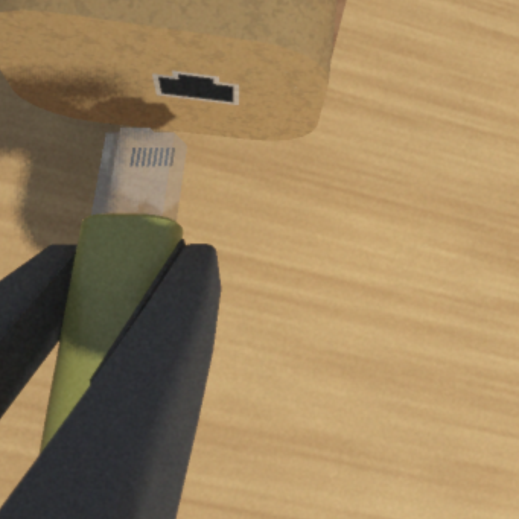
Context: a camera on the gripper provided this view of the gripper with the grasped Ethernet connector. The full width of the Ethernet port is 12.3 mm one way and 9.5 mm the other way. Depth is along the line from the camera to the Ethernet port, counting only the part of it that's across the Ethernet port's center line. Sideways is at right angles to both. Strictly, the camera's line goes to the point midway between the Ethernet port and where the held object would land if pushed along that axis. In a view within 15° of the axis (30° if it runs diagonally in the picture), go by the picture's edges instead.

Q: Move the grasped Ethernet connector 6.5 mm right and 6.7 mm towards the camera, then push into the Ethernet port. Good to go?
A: No. Turn the grasped Ethernet connector 15.0° clockwise, as seen from its back end. Then make that move, and guide it straight in.

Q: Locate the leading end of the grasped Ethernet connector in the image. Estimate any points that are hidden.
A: [147, 138]

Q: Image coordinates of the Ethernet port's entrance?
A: [197, 89]

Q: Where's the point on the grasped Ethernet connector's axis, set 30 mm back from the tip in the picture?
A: [119, 315]

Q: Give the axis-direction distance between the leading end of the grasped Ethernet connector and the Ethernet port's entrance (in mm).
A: 7.7 mm

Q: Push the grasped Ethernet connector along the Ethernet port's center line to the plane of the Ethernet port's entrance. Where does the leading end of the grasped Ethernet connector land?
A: [155, 97]

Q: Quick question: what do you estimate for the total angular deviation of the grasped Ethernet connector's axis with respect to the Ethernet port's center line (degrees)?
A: 1.8°
